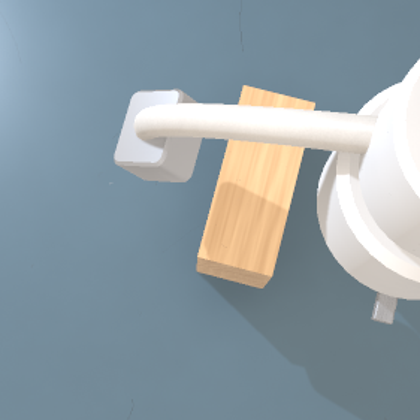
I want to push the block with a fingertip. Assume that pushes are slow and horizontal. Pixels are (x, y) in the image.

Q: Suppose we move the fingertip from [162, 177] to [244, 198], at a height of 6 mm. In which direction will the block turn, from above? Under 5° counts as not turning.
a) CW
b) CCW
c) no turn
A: c
